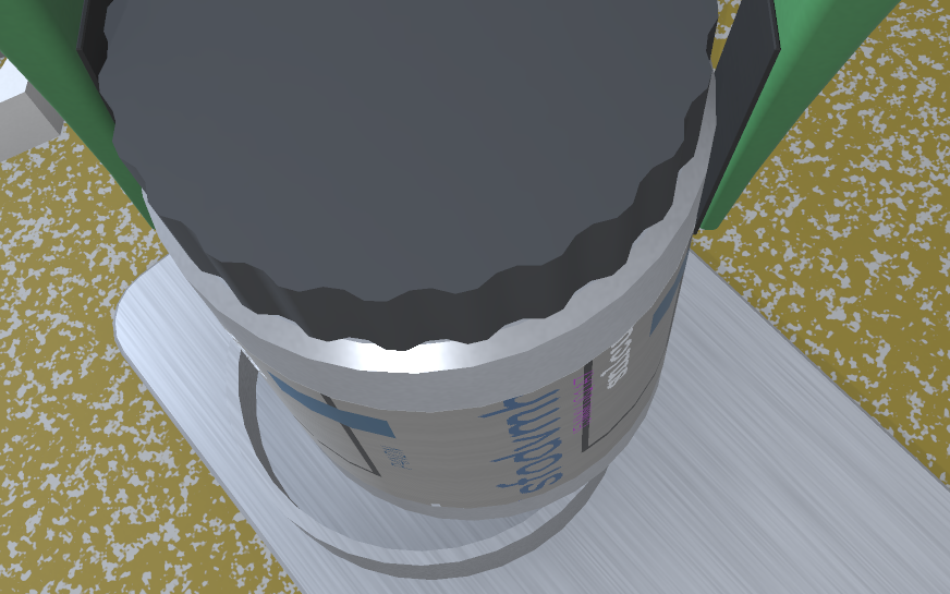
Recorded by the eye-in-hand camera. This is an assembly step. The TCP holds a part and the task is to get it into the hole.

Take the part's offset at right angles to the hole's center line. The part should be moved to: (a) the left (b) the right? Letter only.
a
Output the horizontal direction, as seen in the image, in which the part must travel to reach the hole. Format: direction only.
left
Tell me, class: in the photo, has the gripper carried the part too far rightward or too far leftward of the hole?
It has carried it too far rightward.
